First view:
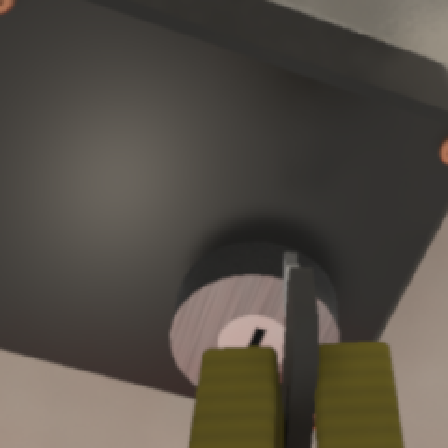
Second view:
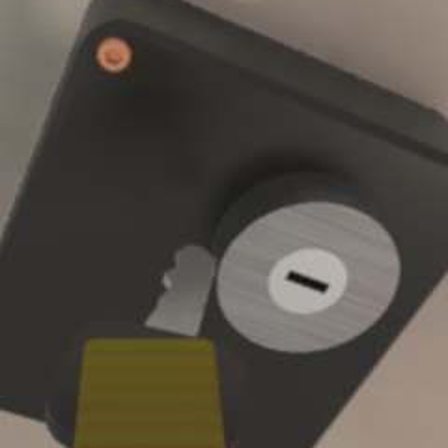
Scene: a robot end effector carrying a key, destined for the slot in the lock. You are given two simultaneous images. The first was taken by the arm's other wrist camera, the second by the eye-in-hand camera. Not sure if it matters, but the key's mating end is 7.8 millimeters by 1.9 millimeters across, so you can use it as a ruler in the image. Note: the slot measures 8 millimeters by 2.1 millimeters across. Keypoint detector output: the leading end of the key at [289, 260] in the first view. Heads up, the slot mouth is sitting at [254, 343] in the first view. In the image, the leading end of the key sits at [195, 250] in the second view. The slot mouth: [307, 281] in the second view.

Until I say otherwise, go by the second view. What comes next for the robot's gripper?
Tilt the key's rear end 11° right and 5° to the far side, pivoting on its leading end. Twist it 16° clockwise, as seen from its rear end. Shift the key 17.8 mm right and 12.2 mm to the far side. Then slide it straight in.

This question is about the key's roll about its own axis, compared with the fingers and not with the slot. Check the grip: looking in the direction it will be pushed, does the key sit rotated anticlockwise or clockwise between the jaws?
It sits rotated clockwise between the jaws.
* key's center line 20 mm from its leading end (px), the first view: [293, 312]
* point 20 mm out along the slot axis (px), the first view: [249, 422]
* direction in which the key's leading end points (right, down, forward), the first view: [-0.04, -0.36, 0.93]
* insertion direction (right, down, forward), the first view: [0.00, -0.55, 0.84]
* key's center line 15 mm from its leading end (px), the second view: [179, 298]
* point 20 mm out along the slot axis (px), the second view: [329, 355]
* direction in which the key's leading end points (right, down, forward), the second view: [0.20, -0.50, 0.84]
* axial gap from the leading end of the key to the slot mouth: 2.1 mm
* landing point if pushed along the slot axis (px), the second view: [194, 244]
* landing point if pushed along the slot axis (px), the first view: [289, 253]
